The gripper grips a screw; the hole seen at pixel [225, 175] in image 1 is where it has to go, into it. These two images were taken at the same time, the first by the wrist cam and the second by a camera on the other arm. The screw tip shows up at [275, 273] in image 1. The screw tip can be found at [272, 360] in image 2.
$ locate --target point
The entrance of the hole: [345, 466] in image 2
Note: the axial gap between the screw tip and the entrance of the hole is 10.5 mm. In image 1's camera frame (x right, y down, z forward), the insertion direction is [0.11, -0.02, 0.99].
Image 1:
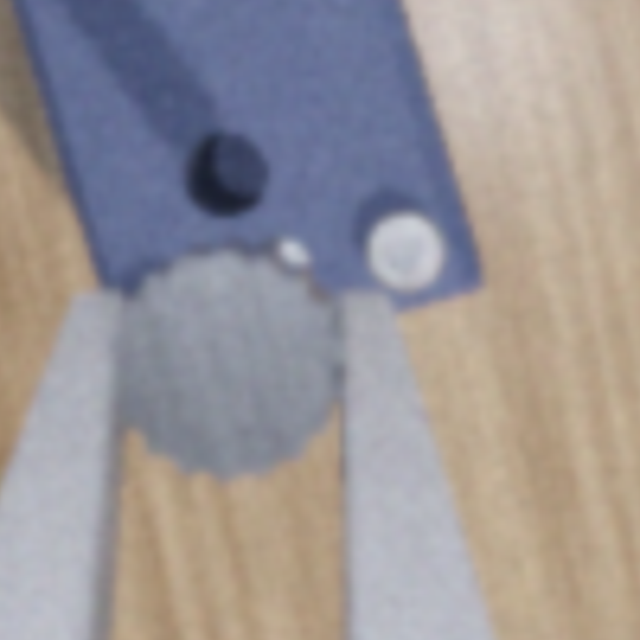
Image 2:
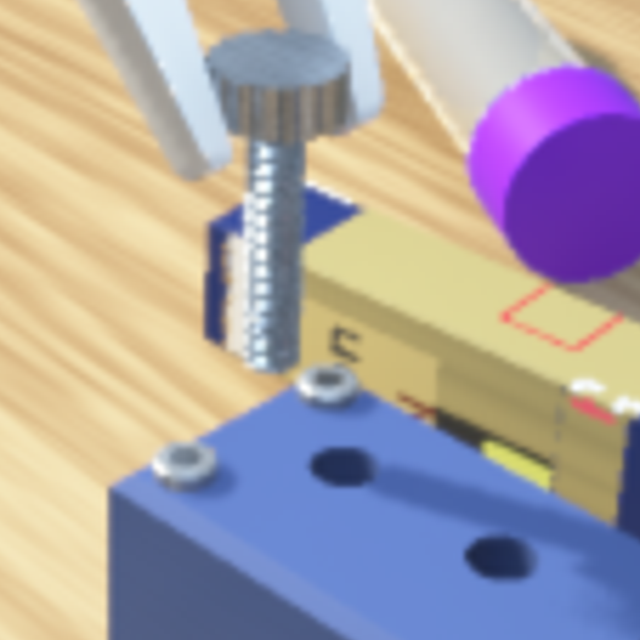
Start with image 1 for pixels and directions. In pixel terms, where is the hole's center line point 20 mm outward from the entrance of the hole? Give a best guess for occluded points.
[190, 197]
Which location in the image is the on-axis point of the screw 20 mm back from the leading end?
[249, 322]
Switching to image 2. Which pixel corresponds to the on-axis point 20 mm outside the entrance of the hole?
[356, 301]
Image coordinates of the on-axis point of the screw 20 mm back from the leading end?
[275, 188]
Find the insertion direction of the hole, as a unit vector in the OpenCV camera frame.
[-0.06, 0.90, 0.43]
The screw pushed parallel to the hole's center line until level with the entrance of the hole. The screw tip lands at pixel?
[267, 445]
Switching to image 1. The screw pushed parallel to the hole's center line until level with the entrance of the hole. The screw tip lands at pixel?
[288, 256]
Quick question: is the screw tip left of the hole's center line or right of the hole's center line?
right
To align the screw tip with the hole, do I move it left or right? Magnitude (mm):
5.4 mm left
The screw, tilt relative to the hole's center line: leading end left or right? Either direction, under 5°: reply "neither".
neither
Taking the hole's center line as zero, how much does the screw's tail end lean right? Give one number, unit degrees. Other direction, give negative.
1
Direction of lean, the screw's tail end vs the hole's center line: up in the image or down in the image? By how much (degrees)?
2° down
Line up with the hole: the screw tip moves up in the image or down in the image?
up
